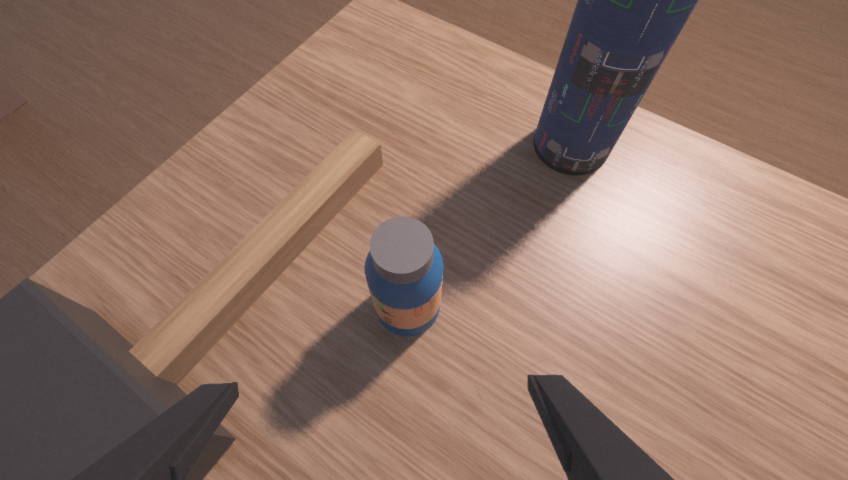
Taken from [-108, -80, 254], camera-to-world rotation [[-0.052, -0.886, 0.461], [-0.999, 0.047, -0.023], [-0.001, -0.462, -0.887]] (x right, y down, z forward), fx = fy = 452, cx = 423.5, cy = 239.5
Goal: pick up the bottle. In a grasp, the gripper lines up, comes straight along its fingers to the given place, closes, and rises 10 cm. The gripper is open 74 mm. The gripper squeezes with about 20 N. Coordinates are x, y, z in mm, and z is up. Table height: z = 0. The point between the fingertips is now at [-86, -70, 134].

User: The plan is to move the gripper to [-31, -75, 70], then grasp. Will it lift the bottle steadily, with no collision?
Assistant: No.

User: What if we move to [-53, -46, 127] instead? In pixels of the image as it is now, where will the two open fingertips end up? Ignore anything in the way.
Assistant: [181, 283] and [426, 277]

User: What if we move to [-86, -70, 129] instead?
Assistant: [246, 392] and [523, 385]
